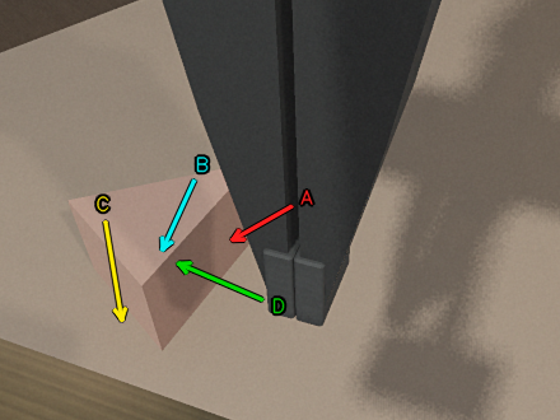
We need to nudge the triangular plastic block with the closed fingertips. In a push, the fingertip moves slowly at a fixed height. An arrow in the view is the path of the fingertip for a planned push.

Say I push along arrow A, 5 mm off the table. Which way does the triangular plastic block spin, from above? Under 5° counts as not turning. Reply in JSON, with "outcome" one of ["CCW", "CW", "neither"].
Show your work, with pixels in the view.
The push goes from [291, 206] to [232, 239].
In the view, it goes mostly left.
The center of mass is at [165, 248]. Projected to the push's height, it's at [171, 272].
The push's line passes through the center of mass.
Pushing left, through the center of mass, slides it with almost no turn.
Answer: {"outcome": "neither"}
